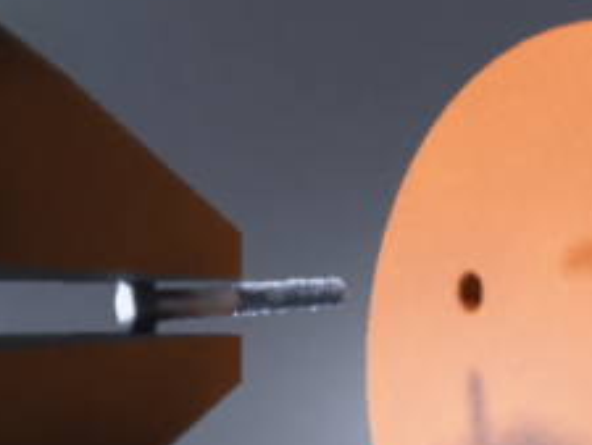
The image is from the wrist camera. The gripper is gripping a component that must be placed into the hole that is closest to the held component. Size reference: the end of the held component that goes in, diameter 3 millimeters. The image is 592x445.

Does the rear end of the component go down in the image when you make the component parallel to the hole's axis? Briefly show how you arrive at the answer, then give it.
Tip at (338, 292)
20 mm back along its center line: (141, 306)
If it were straight, that would be at (143, 290)
The difference has a component of 16.1 px down in the image
At about 11.29 px/mm, that's 16.1 / 11.29 = 1.4 mm
Its rear end leans asin(1.4 / 20) = 4° that way, so its tip points up in the image
So: No
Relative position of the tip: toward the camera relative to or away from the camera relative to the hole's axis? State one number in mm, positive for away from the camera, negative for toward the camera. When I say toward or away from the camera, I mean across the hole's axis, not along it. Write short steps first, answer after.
Tip at (338, 292), hole at (469, 292)
Gap along the axis ≈ 15.5 mm
Pushed straight in, it lands at (461, 293)
Its miss has a component of 7.9 px away from the camera
Scale that way ≈ 5.65 px/mm
Offset = 7.9 / 5.65 = 1.4 mm
So: 1.4
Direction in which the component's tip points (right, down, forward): [0.80, -0.07, 0.60]
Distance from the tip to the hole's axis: 1.4 mm
